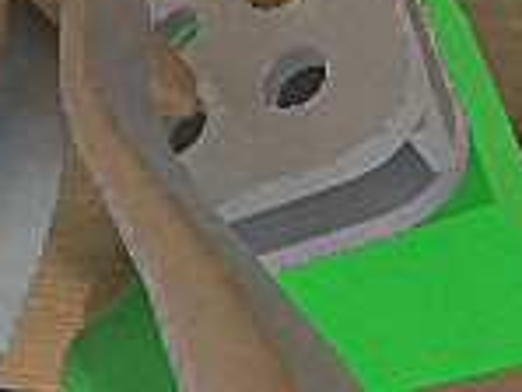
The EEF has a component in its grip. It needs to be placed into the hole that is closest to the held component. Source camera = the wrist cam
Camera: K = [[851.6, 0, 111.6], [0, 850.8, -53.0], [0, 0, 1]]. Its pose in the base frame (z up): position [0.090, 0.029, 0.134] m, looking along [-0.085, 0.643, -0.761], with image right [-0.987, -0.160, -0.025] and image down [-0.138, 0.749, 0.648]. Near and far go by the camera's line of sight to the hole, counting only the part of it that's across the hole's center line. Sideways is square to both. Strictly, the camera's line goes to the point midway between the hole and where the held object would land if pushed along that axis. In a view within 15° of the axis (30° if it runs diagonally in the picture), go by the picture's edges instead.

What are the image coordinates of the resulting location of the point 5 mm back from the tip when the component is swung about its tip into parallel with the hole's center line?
(171, 91)
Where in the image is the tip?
(189, 110)
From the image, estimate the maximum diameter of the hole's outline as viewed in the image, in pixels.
65
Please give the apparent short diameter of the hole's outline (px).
44
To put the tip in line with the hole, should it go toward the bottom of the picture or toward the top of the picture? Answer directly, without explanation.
Down
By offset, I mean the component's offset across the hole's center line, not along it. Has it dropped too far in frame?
No
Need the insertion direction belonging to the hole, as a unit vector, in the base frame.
[-0.70, 0.71, 0.00]
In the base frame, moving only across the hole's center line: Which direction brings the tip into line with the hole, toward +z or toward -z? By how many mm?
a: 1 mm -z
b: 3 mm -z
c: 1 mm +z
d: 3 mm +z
c
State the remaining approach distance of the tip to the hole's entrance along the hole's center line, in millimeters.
0 mm
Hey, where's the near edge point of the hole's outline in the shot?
(192, 140)
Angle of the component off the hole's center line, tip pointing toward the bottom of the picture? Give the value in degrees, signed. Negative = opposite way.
0.1
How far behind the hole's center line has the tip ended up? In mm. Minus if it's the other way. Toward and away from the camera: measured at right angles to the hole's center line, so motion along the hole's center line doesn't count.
0
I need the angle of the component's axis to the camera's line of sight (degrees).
50.1
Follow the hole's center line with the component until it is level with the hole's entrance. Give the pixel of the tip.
(190, 111)
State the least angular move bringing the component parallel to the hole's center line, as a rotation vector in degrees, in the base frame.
[-2, -2, -1]
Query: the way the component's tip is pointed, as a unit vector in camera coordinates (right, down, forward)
[0.60, 0.64, 0.48]
